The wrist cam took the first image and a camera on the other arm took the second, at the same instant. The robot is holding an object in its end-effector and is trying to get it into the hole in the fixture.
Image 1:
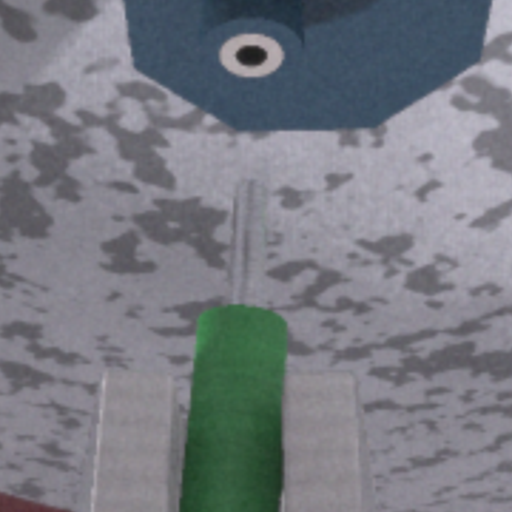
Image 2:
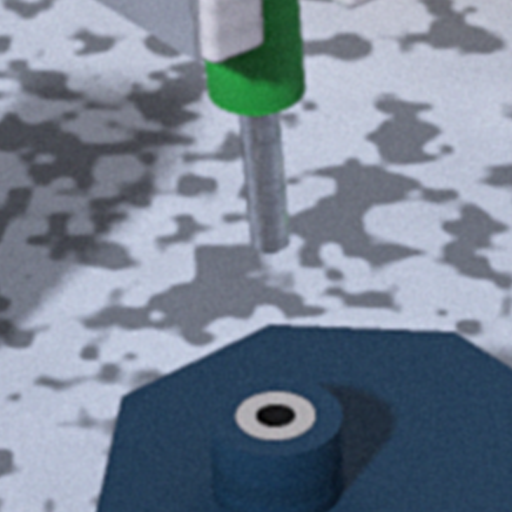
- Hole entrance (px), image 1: (251, 55)
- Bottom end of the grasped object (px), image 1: (252, 187)
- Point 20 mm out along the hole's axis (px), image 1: (251, 180)
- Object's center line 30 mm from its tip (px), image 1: (235, 430)
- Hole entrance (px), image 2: (275, 415)
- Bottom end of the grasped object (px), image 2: (270, 245)
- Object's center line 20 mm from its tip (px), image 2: (255, 71)
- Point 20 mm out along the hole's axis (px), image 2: (270, 254)
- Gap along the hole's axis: 21 mm
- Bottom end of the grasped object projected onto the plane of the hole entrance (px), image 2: (276, 415)
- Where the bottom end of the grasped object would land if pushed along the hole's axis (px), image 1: (252, 55)

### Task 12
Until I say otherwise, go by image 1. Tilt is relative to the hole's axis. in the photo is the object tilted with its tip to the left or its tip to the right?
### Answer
right

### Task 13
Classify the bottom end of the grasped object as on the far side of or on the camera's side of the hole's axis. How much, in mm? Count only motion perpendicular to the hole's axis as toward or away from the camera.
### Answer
0 mm
